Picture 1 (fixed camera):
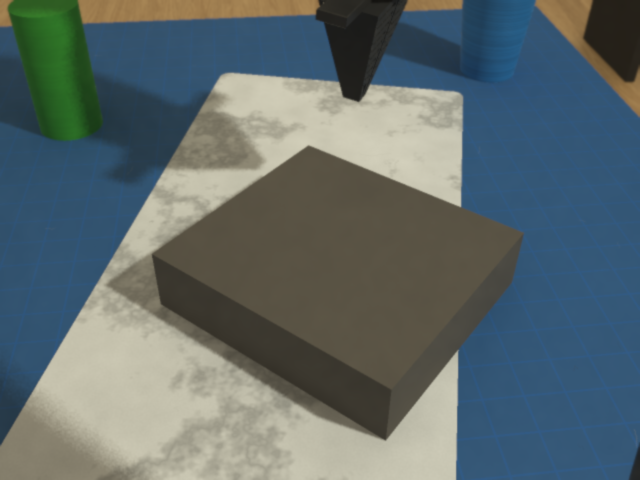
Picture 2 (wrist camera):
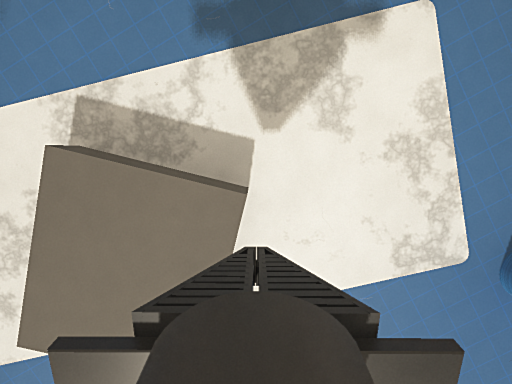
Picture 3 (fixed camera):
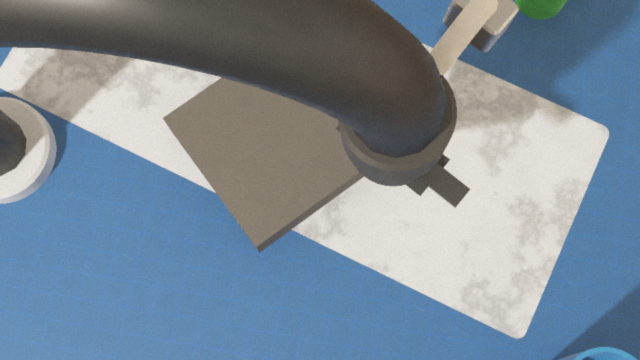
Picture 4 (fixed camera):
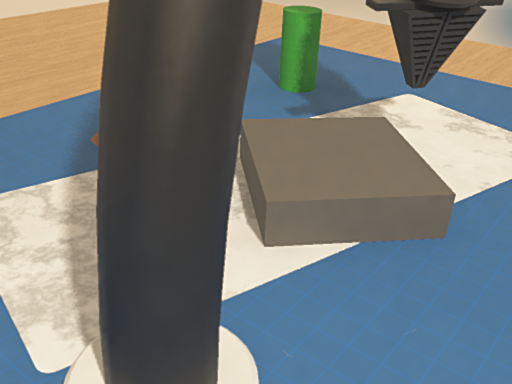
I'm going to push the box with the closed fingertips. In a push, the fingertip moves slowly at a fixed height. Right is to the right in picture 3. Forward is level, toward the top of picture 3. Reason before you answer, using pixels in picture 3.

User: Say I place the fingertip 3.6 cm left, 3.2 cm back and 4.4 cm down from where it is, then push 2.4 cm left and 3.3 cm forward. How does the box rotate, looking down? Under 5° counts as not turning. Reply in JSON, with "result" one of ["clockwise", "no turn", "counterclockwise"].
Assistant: Center of mass: (282, 135)
Path: (341, 211) to (312, 172)
The line of the push goes through the center of mass.
That leaves almost no lever to turn it.
Answer: {"result": "no turn"}
